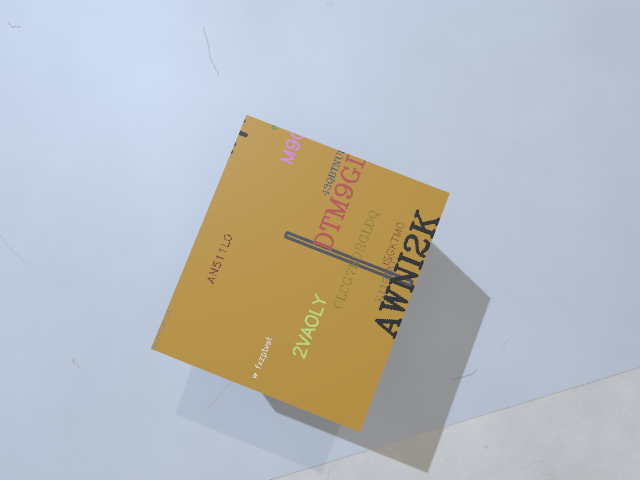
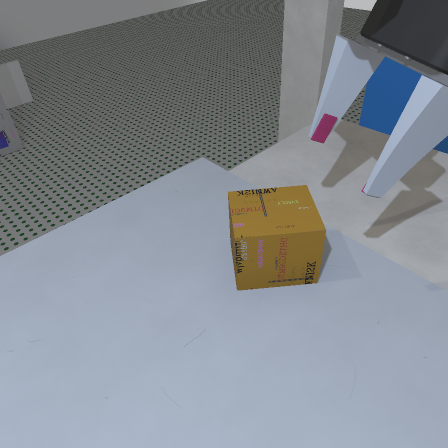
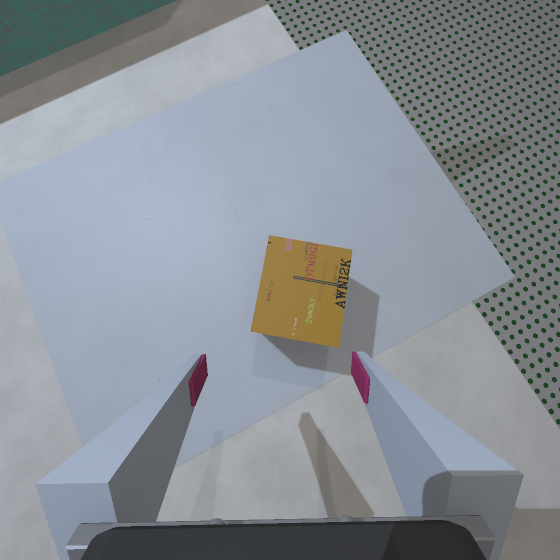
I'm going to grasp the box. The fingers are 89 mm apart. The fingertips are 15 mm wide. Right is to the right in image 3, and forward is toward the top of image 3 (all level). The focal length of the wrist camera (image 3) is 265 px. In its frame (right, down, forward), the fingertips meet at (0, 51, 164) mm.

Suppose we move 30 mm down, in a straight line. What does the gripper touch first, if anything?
Nothing
